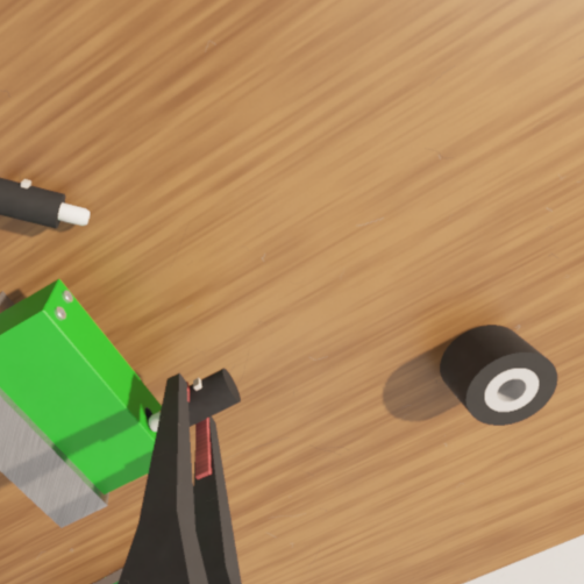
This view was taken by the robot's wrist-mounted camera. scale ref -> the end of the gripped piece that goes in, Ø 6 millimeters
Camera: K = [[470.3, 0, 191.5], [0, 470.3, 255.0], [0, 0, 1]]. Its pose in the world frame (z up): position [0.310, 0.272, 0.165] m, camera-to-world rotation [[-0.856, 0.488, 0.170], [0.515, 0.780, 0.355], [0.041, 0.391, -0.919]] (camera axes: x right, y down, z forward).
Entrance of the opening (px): (150, 416)
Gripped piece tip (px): (152, 425)
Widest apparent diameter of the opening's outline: 19 px
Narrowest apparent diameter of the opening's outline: 7 px
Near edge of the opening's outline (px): (146, 418)
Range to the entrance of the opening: 18.2 cm
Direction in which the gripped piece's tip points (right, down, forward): [-0.86, 0.49, 0.17]
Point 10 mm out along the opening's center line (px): (173, 404)
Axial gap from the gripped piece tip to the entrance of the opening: 1.2 mm
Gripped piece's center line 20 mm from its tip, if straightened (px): (200, 400)
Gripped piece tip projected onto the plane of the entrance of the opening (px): (149, 426)
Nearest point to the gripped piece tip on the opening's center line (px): (152, 415)
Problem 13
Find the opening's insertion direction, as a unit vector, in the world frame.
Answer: [1.00, 0.00, 0.00]
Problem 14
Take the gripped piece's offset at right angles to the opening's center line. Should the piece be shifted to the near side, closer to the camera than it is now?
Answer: No
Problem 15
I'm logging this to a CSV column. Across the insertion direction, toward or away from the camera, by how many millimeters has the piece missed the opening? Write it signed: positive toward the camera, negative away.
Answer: 4.0
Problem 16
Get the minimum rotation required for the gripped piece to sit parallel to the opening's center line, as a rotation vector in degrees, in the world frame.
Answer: [0, 0, 0]
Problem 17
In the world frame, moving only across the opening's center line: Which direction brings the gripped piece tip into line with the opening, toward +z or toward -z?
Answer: -z
